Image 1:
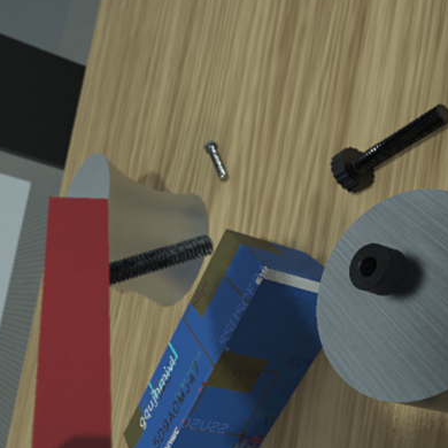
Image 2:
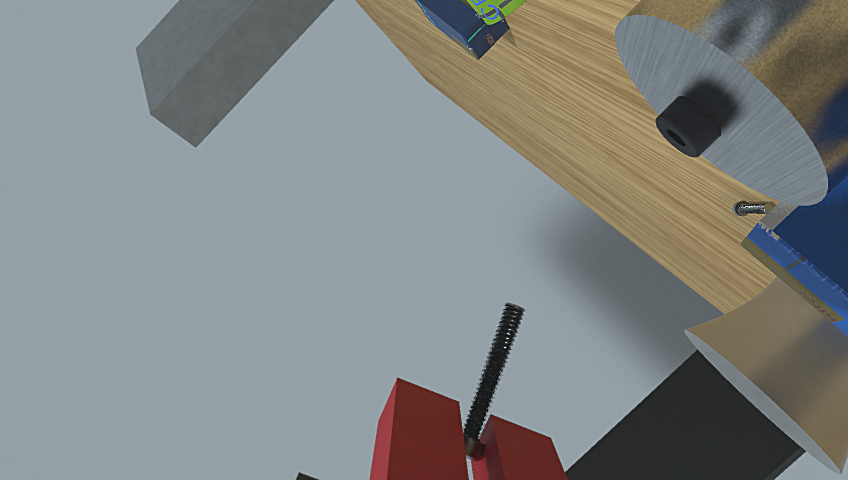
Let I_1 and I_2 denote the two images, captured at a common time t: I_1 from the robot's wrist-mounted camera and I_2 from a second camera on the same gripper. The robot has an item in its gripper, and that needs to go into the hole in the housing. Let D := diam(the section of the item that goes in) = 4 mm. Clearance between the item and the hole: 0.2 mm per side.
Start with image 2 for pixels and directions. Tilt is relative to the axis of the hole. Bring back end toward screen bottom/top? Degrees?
Toward screen top, 25.7°

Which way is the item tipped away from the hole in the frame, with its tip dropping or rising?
rising

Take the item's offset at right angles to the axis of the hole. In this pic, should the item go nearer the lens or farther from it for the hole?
Farther

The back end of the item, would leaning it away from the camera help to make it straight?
Yes
